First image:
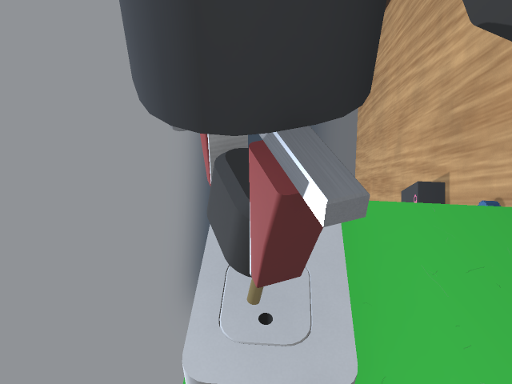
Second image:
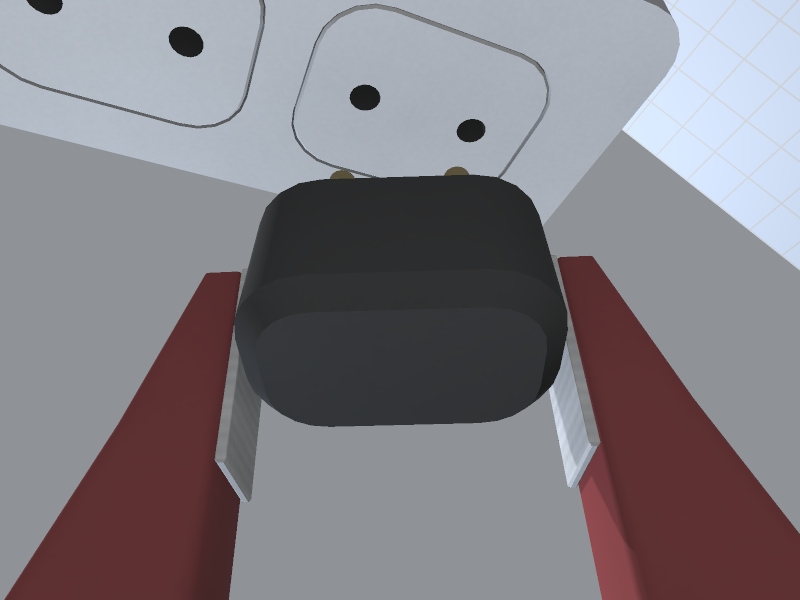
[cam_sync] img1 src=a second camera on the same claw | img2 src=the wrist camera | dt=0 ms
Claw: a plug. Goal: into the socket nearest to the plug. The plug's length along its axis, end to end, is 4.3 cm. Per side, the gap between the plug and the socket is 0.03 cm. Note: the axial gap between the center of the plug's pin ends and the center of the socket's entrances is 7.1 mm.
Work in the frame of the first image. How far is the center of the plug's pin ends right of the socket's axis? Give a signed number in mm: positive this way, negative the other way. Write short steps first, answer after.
Leading end at (243, 280), socket at (266, 296)
Gap along the axis ≈ 7.1 mm
Pushed straight in, it lands at (244, 293)
Its miss has a component of 22.8 px left
Scale that way ≈ 2.82 px/mm
Offset = 22.8 / 2.82 = 8.1 mm
So: -8.1
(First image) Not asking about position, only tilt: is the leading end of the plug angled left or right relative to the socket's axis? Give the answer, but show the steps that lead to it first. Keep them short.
Leading end at (243, 280)
10 mm back along its center line: (248, 258)
If it were straight, that would be at (243, 260)
The difference has a component of 5.2 px right
At about 3.0 px/mm, that's 5.2 / 3.0 = 1.7 mm
Its rear end leans asin(1.7 / 10) = 10° that way, so its leading end points left
So: left
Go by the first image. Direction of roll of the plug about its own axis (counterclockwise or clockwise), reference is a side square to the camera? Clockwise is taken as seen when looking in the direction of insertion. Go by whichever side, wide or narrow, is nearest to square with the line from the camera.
counterclockwise
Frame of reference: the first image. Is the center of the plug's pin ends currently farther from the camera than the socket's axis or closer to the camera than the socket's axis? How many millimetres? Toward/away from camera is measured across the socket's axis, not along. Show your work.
The first image: leading end at (243, 280), socket at (266, 296)
The second image: leading end at (399, 178), socket at (419, 114)
Let g be the gap along the axis, d the offset away from the first image's camera, and s the offset to the right in the first image
s ≈ -8.1 mm
In the first image it looks 5.1 mm out along the axis: 0.63 g + 0.78 d + 0.03 s = 5.1
In the second image it looks 9.8 mm out along the axis: 0.61 g - 0.32 d - 0.73 s = 9.8
Solving: g = 7.0 mm, d = 1.2 mm
So: 1.2 mm farther
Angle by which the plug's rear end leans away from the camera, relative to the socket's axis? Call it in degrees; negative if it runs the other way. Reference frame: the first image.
5
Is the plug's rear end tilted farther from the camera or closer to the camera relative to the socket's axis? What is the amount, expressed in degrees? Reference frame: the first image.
5 degrees farther
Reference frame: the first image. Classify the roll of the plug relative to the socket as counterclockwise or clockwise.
counterclockwise
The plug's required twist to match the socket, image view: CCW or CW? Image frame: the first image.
CW
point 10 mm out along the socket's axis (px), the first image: (267, 277)
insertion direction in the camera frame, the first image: [-0.01, 0.79, 0.62]
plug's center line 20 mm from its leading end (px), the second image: (400, 252)
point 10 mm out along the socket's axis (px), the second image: (422, 155)
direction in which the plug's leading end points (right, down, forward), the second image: [-0.01, -0.67, 0.74]
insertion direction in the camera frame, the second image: [-0.03, -0.80, 0.60]
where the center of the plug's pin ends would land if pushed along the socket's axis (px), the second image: (398, 150)
